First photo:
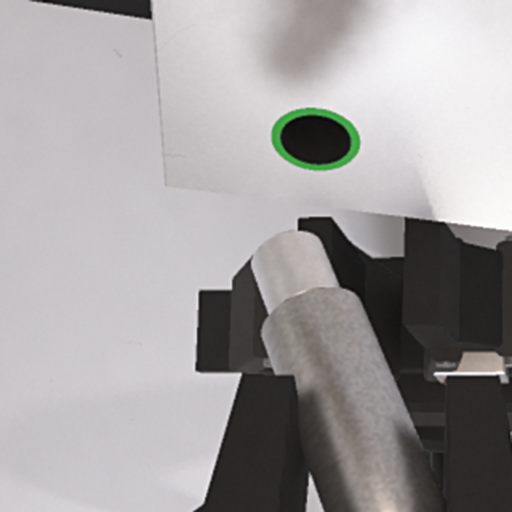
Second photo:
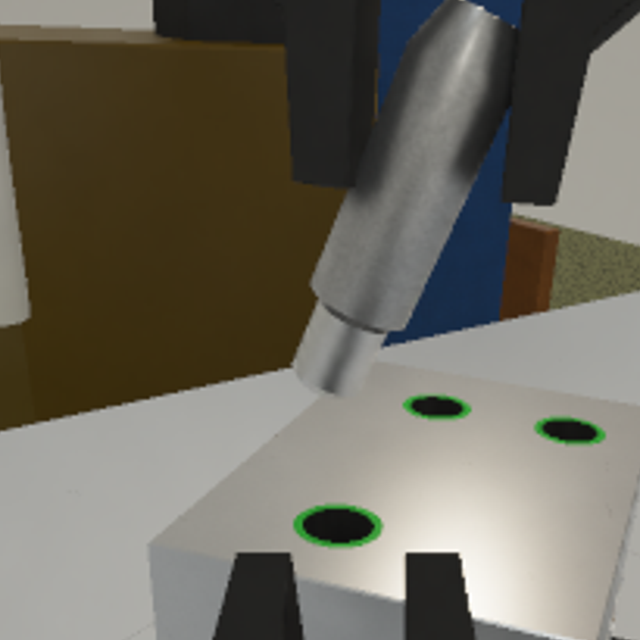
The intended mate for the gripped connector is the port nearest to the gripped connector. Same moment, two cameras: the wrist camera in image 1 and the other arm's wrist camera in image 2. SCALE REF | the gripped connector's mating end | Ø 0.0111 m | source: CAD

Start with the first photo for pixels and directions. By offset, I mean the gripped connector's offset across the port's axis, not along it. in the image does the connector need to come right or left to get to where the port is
right

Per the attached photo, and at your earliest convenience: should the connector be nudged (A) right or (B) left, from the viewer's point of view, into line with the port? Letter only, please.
A

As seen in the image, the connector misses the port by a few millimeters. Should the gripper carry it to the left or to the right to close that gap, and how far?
To the right, 3.6 mm

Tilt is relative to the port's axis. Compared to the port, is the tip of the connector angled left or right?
Left.

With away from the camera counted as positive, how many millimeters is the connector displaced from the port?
-1.1 mm

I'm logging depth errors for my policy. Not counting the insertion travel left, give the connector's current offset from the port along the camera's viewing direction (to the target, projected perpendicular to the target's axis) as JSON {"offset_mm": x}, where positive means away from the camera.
{"offset_mm": -1.1}

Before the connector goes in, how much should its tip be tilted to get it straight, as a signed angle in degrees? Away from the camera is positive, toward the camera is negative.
-5°

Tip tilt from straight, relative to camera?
5° away from the camera.

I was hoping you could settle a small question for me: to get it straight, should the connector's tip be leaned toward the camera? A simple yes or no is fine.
Yes
